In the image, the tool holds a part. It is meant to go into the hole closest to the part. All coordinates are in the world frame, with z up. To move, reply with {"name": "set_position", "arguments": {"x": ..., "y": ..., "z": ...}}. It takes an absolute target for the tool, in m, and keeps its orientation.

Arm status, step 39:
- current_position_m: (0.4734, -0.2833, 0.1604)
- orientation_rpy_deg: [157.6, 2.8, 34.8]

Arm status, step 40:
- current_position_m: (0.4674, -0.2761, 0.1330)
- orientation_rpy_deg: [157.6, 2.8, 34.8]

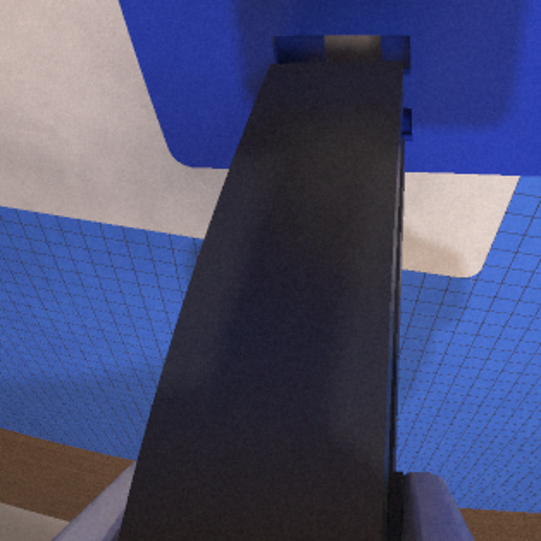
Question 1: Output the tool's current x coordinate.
0.4674

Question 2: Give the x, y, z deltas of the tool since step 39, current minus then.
(-0.0060, 0.0072, -0.0274)

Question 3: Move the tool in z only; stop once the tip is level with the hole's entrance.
{"name": "set_position", "arguments": {"x": 0.4674, "y": -0.2761, "z": 0.1255}}
